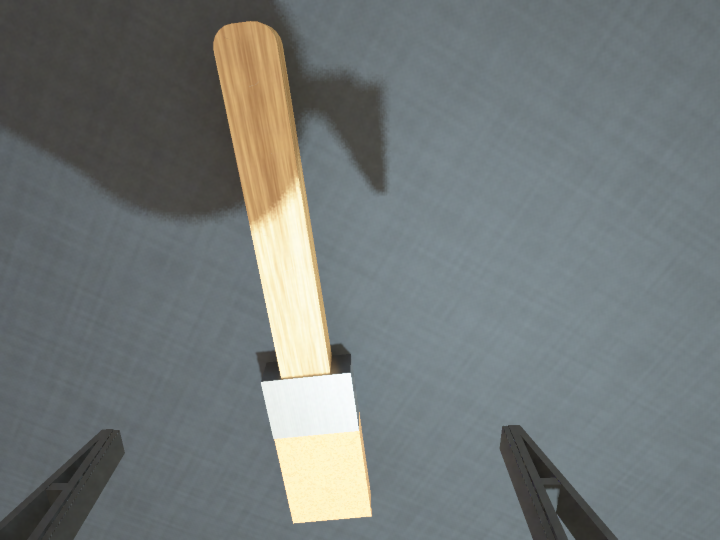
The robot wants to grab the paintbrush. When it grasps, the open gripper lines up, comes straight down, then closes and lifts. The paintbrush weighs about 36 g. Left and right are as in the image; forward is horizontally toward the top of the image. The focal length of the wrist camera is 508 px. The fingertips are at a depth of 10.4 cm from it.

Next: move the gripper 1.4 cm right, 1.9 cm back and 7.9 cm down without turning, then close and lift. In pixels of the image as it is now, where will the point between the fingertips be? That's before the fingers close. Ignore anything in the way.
[371, 330]

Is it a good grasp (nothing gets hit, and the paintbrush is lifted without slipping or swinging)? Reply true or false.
true

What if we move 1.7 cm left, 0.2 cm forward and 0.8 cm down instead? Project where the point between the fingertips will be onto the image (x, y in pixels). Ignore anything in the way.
[233, 408]

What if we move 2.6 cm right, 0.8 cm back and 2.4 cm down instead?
[424, 399]

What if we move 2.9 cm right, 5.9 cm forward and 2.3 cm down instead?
[456, 126]

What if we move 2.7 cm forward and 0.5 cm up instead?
[304, 337]
